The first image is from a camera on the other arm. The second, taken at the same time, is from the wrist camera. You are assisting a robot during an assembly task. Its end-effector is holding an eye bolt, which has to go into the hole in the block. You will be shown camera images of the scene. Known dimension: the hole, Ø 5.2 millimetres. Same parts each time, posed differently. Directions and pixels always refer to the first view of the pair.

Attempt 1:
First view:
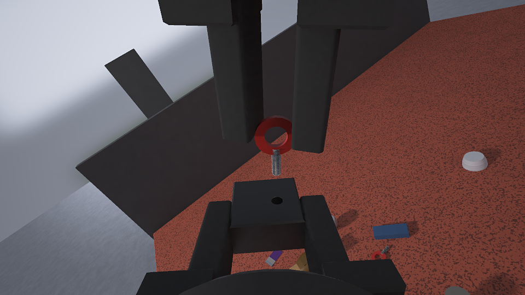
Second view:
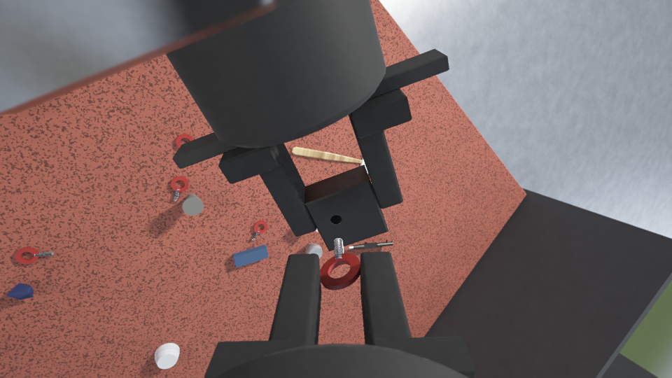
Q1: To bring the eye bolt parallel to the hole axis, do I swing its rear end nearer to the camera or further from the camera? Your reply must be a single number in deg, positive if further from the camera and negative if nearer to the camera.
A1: 2
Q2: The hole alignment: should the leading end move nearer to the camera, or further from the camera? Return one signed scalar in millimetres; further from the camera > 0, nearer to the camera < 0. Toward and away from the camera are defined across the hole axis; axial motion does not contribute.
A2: -1.2
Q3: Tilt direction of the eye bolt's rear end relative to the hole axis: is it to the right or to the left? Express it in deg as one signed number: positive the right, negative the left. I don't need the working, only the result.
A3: 1
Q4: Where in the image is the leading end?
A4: (276, 173)
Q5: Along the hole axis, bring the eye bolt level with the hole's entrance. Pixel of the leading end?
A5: (277, 198)
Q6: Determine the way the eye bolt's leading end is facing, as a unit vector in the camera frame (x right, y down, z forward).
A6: [0.05, 0.86, 0.51]
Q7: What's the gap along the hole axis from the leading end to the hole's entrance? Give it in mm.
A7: 14.4 mm

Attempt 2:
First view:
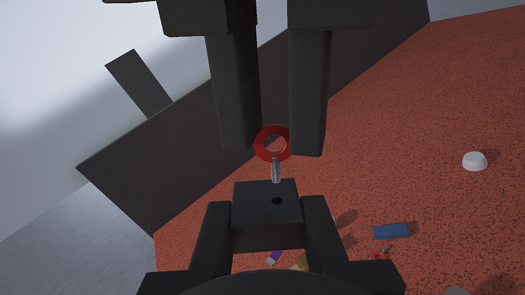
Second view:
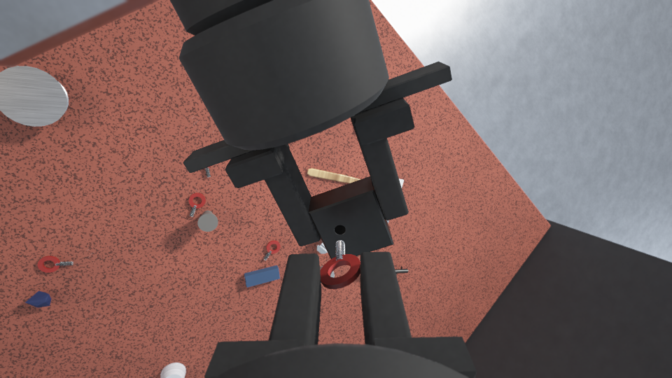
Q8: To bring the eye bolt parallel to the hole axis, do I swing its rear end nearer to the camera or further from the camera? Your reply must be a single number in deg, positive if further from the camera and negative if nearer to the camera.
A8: 0
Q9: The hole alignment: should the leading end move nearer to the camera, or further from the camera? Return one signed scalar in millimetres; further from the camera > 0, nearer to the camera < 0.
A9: 0.0
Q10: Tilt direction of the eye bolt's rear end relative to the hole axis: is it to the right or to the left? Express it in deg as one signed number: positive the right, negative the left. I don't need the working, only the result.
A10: 0
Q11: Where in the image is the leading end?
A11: (276, 180)
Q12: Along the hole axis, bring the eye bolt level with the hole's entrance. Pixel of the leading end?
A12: (277, 200)
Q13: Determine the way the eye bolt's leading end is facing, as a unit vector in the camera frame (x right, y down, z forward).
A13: [0.06, 0.87, 0.49]
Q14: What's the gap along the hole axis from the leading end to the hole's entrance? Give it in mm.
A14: 11.2 mm

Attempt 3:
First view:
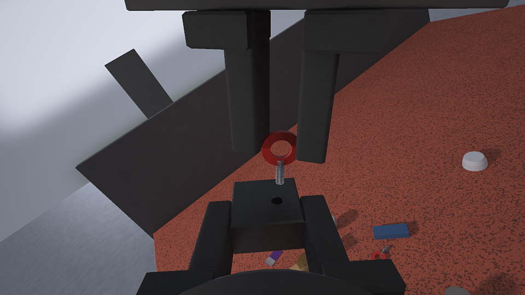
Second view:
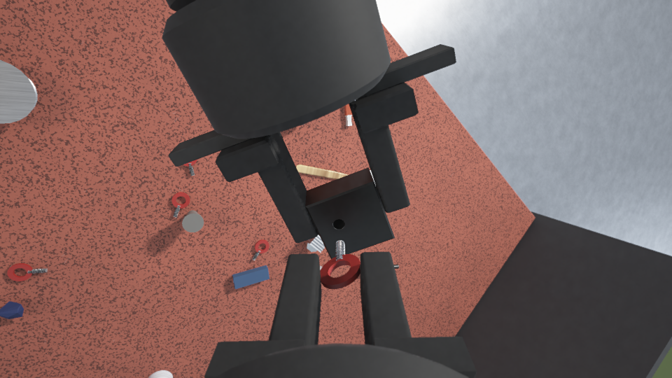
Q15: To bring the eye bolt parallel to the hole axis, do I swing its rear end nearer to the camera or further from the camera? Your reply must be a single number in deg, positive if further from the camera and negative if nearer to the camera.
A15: 1
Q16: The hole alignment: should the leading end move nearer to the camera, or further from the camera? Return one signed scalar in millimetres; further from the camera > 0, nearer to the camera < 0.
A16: -6.1
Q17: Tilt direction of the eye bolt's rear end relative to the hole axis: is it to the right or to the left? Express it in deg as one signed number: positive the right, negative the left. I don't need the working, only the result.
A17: 3
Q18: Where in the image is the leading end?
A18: (279, 182)
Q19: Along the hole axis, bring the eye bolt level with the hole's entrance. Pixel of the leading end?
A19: (280, 191)
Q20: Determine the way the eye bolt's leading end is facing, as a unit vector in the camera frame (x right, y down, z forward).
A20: [0.01, 0.86, 0.51]
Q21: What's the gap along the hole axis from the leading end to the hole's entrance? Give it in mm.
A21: 5.6 mm

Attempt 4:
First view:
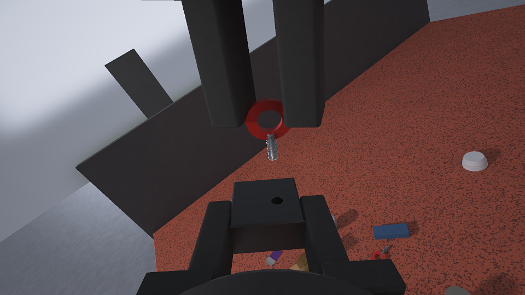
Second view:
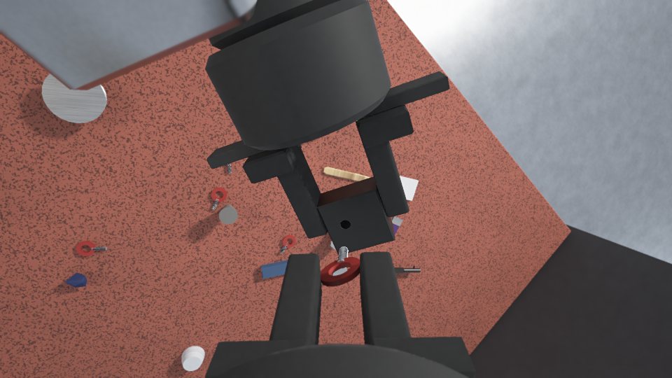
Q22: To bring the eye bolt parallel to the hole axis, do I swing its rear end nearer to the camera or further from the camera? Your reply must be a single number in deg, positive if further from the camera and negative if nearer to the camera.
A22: 10
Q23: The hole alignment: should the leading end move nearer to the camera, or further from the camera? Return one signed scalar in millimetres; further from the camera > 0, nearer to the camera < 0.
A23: 1.0
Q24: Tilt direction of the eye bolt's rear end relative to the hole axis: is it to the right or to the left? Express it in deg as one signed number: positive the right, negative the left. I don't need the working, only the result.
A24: -2
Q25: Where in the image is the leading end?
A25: (273, 157)
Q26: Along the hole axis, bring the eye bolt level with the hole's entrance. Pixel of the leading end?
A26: (275, 201)
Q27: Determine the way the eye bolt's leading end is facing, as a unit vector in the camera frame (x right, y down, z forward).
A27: [0.11, 0.77, 0.62]
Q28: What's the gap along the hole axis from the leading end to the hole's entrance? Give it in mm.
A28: 23.8 mm
